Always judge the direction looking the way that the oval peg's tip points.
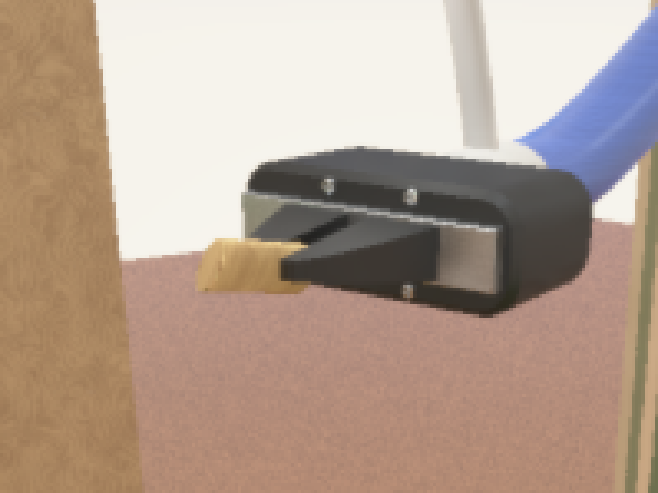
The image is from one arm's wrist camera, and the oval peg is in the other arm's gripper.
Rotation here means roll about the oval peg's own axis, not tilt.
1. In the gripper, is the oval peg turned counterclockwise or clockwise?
counterclockwise
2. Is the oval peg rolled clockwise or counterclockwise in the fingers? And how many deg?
21 degrees counterclockwise
